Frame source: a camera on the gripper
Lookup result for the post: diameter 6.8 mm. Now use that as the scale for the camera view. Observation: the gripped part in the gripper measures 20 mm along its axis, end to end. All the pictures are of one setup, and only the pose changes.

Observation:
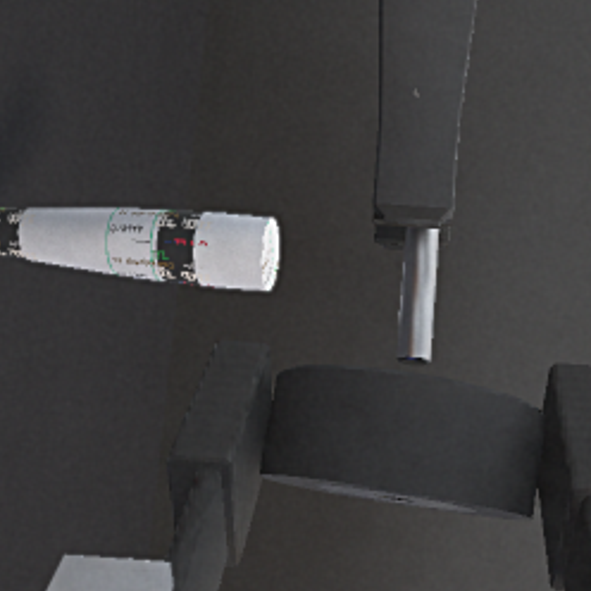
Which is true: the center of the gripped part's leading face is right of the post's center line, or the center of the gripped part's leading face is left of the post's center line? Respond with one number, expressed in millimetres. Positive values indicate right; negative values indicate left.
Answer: 0

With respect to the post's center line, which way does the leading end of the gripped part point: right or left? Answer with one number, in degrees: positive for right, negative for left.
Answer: 5

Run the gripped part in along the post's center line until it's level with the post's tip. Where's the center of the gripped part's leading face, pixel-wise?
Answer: [413, 360]

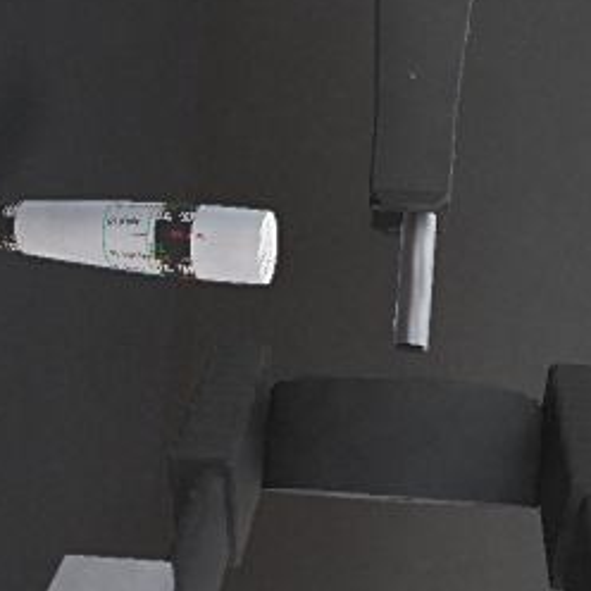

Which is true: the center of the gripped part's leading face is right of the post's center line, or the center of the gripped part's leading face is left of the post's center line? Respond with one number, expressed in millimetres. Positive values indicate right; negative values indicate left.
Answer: 0

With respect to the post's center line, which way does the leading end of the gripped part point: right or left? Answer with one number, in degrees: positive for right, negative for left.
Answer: 0

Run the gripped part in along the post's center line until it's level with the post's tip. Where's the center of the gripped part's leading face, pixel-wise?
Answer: [410, 349]

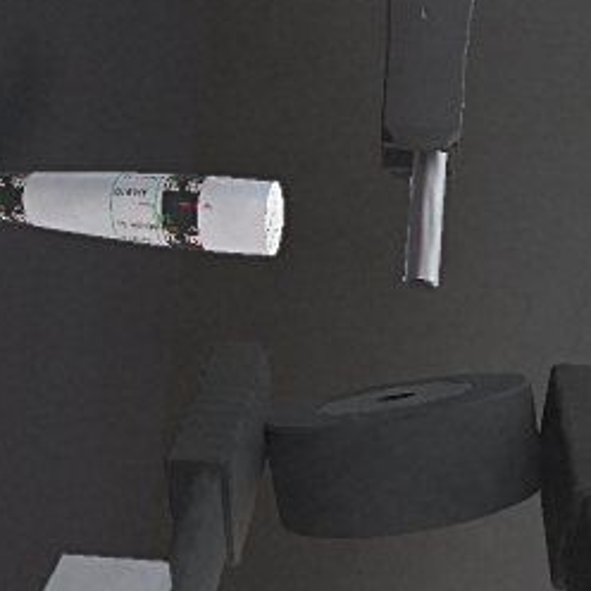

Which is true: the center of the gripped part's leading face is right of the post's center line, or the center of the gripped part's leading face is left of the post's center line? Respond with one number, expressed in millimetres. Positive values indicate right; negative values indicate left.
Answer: -3

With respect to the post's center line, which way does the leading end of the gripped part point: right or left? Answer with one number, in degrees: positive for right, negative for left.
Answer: -13

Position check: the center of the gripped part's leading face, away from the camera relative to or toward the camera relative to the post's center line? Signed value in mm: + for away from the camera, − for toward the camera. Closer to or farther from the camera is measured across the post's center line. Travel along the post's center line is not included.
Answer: -2

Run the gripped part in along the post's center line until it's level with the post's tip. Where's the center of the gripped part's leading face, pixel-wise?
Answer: [403, 282]

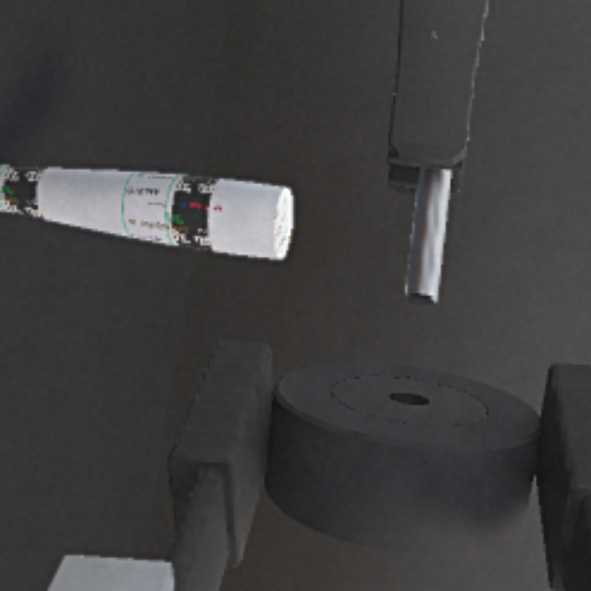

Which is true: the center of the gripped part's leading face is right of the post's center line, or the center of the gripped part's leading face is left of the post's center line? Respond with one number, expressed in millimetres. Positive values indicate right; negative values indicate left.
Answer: 0

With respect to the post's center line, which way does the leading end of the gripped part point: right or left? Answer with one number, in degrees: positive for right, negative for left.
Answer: 2

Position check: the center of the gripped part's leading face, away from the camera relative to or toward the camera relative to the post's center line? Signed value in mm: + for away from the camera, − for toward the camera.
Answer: -5

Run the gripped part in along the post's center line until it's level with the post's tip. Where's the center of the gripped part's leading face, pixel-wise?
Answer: [421, 293]
